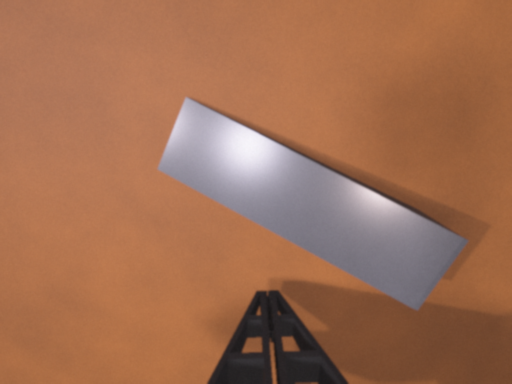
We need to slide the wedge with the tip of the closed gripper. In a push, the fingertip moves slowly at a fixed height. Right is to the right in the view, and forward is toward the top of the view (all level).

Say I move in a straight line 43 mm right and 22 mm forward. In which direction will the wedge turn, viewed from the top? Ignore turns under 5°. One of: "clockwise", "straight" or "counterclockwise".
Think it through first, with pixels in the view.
The push goes from [267, 295] to [372, 247].
In the view, it goes mostly right.
The center of mass is at [329, 211].
The push's line passes below the center of mass.
Pushing right, below the center of mass, turns it counterclockwise.
Answer: counterclockwise

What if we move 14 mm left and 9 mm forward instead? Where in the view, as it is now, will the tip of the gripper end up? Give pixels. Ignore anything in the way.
[234, 277]
